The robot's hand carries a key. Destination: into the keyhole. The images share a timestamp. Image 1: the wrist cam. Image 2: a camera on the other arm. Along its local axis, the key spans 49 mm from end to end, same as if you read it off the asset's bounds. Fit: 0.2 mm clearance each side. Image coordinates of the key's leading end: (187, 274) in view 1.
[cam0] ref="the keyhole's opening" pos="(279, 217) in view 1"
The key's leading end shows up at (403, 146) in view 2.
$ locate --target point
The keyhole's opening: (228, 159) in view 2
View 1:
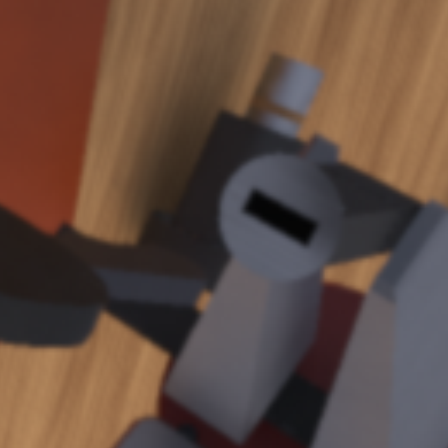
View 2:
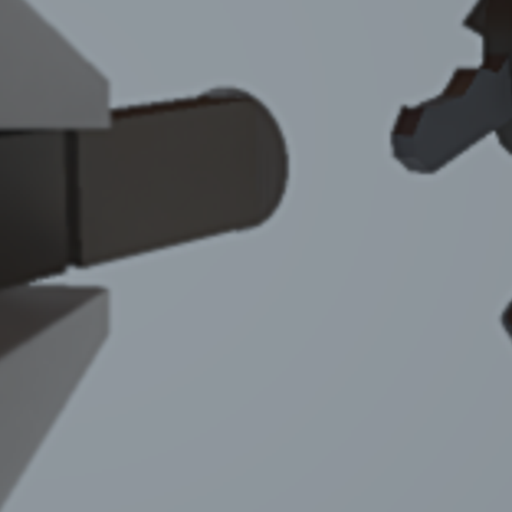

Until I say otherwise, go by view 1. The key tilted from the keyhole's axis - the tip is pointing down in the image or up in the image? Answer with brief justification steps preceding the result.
Tip at (187, 274)
20 mm back along its center line: (65, 259)
If it were straight, that would be at (97, 291)
The difference has a component of 36.0 px up in the image
At about 11.25 px/mm, that's 36.0 / 11.25 = 3.2 mm
Its back end leans asin(3.2 / 20) = 9° that way, so its tip points down in the image
Final answer: Down

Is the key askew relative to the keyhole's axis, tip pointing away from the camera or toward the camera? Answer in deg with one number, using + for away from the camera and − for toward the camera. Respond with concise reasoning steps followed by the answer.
Tip at (187, 274)
20 mm back along its center line: (65, 259)
If it were straight, that would be at (97, 291)
The difference has a component of 29.5 px away from the camera
At about 9.97 px/mm, that's 29.5 / 9.97 = 3.0 mm
Its back end leans asin(3.0 / 20) = 9° that way, so its tip points toward the camera
Final answer: -9
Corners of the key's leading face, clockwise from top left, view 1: (184, 256), (202, 268), (190, 292), (172, 280)
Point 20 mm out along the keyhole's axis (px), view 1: (212, 225)
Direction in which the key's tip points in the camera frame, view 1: [0.70, 0.13, 0.71]
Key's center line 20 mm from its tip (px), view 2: (488, 89)
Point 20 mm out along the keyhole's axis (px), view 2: (345, 136)
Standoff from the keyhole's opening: 23.4 mm
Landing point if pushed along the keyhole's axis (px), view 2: (268, 175)
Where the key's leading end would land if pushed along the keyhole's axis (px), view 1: (269, 259)

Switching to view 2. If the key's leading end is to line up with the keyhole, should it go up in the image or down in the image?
Up

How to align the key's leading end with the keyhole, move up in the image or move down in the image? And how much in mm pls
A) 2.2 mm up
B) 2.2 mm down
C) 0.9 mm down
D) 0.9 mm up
A

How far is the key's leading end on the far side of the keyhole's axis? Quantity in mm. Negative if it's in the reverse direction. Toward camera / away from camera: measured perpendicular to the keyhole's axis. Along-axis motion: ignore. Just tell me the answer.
-4.4
